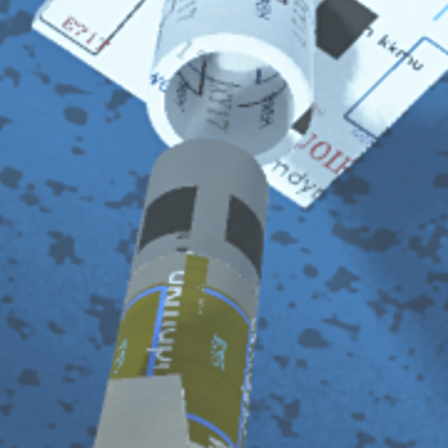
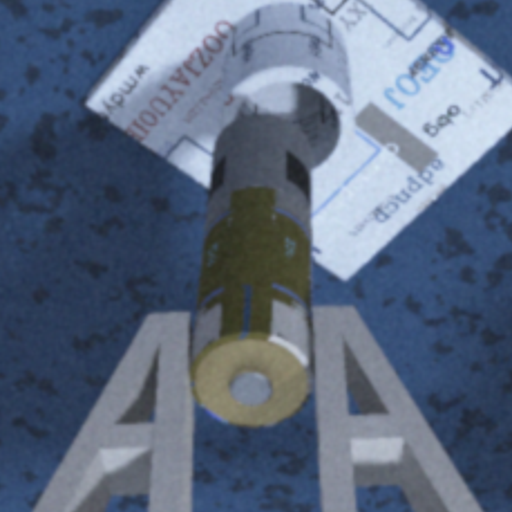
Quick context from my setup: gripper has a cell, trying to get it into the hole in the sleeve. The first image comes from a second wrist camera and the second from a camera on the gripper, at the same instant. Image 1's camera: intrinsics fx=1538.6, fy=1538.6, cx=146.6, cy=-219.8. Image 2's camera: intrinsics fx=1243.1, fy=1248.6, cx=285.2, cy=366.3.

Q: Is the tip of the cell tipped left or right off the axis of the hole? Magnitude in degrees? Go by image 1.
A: 1° right

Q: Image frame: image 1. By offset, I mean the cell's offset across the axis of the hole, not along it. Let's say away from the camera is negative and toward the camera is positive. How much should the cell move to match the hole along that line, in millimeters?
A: +4 mm

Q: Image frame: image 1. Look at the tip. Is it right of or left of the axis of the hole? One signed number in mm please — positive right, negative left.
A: -1

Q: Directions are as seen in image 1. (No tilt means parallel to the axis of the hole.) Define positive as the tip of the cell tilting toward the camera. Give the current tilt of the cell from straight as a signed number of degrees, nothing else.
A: 2

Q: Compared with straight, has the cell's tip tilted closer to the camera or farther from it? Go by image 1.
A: Closer to the camera.

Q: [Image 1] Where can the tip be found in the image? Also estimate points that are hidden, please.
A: [209, 184]

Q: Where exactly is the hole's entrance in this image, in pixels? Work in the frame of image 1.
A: [229, 105]

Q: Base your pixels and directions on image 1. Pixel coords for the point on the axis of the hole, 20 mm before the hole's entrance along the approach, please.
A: [217, 213]

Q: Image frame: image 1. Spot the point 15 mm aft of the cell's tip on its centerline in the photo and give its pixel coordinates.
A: [195, 274]

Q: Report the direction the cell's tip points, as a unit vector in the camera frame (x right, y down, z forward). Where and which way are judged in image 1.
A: [0.14, -0.43, 0.89]

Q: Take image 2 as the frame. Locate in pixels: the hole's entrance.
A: [287, 129]

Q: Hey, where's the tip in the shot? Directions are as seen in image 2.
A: [262, 156]

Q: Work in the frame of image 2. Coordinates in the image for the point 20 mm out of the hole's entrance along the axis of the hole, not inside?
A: [289, 204]

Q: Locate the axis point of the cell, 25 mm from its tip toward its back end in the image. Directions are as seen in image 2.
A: [257, 256]

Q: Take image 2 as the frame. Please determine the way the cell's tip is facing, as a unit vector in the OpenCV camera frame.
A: [0.01, -0.64, 0.76]

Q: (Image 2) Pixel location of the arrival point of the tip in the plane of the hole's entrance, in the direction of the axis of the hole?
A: [262, 119]

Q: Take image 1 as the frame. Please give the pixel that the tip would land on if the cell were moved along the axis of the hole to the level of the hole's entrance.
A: [215, 130]

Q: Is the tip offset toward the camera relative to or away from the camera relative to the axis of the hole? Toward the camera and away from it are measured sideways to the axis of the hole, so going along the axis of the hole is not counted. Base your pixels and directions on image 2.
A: Toward

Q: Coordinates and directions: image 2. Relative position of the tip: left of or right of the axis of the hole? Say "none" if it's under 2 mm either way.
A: Left

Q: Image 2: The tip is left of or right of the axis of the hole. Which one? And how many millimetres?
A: 4 mm left

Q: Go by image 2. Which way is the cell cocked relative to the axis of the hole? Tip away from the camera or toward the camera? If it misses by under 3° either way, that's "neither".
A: neither
